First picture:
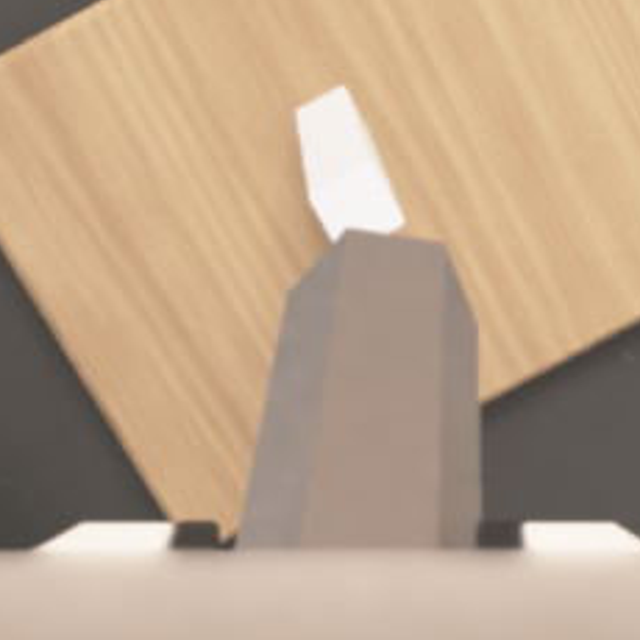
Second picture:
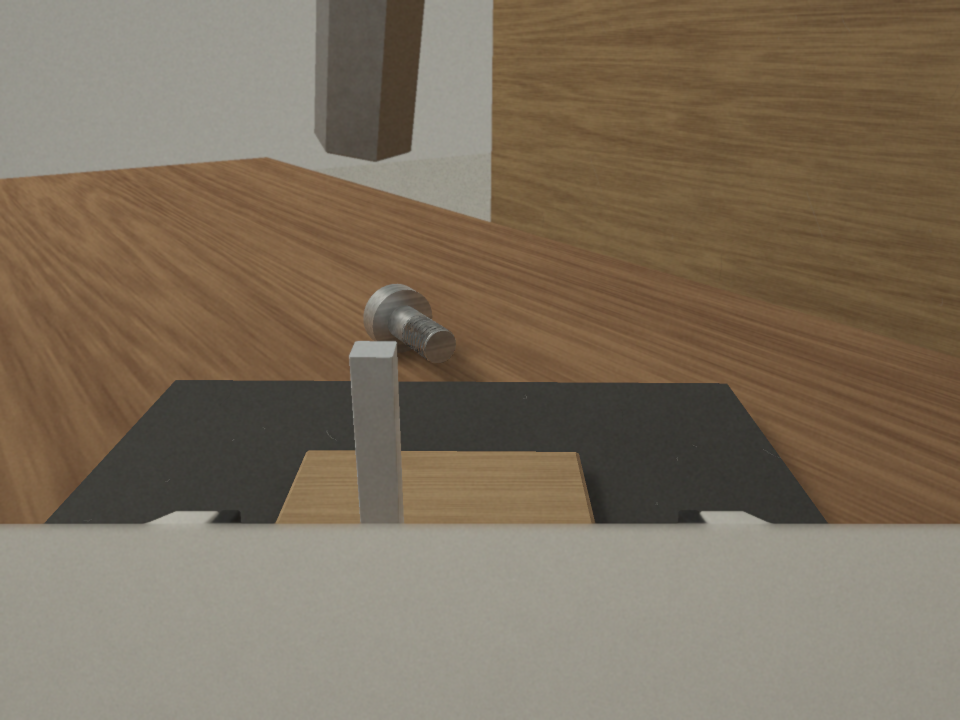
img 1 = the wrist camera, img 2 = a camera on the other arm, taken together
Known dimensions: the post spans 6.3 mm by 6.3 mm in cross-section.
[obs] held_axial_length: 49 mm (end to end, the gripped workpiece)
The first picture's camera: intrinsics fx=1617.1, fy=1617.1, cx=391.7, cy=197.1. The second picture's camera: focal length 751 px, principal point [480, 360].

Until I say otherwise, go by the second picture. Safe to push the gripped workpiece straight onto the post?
Not yet. Swing the gripped workpiece's rear end 5.9 deg to the left and 13.3 deg away from the viewer, pivoting on its leading end. Turn it 6.5 deg anticlockwise, as seen from its rear end. Then guide it straight on.
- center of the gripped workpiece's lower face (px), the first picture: [382, 306]
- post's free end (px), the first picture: [356, 208]
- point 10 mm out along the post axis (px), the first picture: [364, 236]
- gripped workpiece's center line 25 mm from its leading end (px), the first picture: [362, 528]
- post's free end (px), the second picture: [373, 349]
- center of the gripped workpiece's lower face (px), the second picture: [362, 144]
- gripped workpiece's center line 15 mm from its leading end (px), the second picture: [368, 24]
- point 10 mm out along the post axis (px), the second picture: [369, 284]
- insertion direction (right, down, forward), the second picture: [-0.01, 0.92, 0.39]
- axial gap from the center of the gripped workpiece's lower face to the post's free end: 29.5 mm
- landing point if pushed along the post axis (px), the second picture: [373, 349]
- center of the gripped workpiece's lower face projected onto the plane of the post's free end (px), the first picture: [355, 209]
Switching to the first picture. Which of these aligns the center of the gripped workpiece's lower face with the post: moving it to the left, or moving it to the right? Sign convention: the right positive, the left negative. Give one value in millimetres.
0.1
